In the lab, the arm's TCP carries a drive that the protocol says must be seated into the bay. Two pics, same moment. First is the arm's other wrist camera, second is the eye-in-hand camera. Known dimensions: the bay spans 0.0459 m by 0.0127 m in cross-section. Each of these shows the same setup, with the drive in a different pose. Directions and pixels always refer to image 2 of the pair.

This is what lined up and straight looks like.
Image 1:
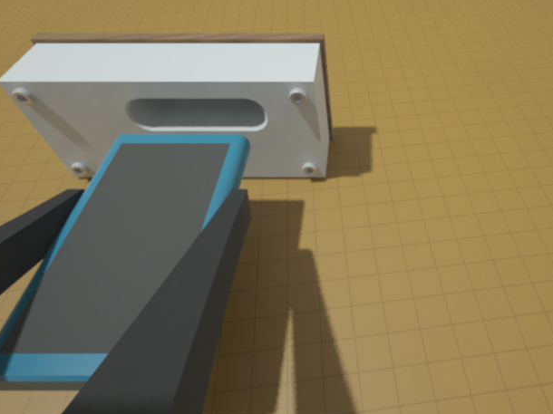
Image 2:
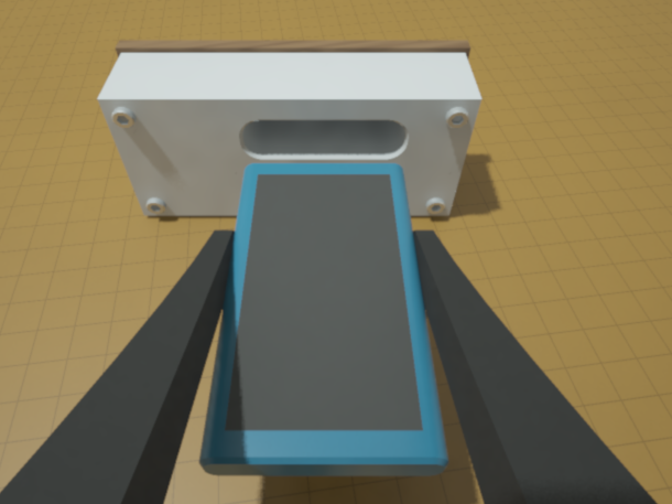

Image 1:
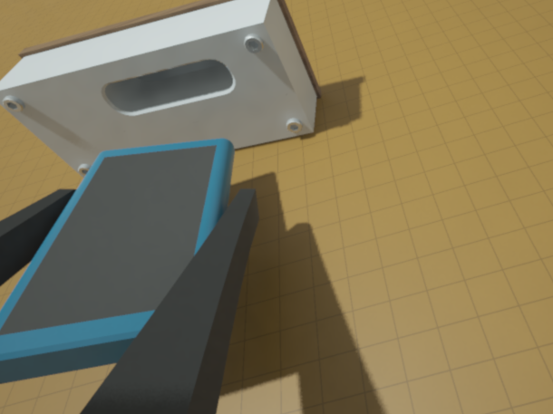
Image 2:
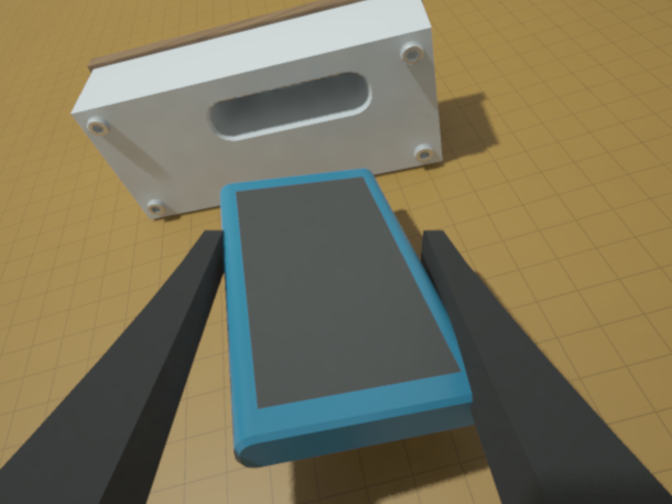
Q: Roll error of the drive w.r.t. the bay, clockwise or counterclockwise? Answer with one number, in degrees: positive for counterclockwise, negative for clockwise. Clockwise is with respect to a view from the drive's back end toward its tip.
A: -14

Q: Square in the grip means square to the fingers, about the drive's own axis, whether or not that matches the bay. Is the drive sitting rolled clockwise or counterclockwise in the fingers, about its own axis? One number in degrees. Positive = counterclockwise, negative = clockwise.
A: 1

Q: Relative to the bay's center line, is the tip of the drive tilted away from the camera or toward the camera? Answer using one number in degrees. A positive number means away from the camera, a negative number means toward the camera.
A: 12
